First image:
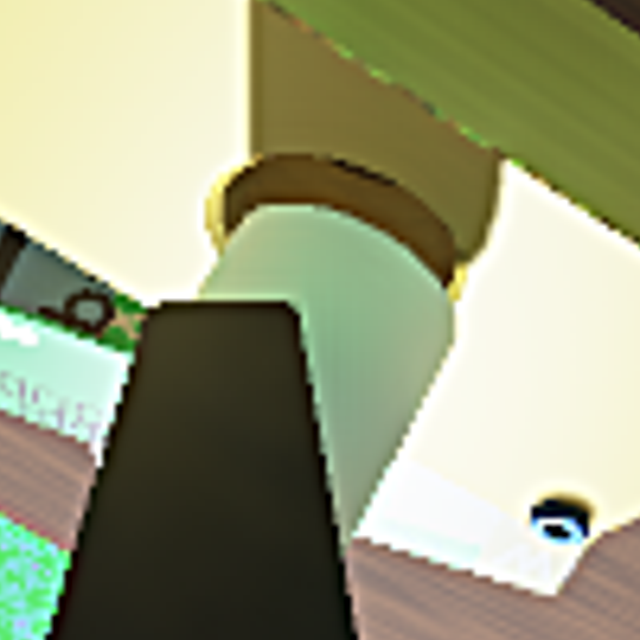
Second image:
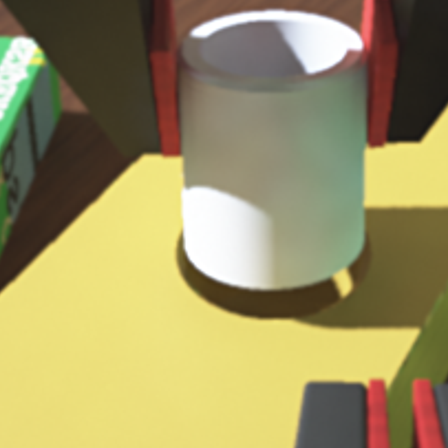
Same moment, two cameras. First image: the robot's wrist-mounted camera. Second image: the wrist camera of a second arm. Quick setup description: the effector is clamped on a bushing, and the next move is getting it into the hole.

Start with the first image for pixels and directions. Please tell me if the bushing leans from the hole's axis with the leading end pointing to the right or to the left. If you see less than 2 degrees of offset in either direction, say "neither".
right
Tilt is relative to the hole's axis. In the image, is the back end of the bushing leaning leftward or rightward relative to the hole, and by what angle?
Leftward, 9°
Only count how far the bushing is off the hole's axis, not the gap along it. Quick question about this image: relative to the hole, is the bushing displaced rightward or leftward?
It's displaced rightward.
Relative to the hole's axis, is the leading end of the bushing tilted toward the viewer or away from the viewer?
toward
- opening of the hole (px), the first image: [333, 248]
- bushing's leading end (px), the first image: [344, 289]
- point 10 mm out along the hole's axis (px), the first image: [301, 332]
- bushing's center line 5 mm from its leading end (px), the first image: [320, 330]
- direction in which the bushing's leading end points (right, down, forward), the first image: [0.44, -0.64, 0.64]
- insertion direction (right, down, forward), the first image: [0.29, -0.66, 0.69]
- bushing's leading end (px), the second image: [275, 236]
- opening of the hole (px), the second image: [274, 249]
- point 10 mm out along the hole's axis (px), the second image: [275, 190]
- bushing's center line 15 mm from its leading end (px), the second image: [274, 132]
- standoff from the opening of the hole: 4.2 mm
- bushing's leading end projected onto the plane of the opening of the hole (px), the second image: [275, 261]
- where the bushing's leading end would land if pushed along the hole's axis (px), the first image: [357, 254]
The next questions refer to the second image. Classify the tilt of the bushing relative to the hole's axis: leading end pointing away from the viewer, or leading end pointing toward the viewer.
toward
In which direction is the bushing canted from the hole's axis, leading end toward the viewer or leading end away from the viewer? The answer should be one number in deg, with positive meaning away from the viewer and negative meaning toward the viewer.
-9
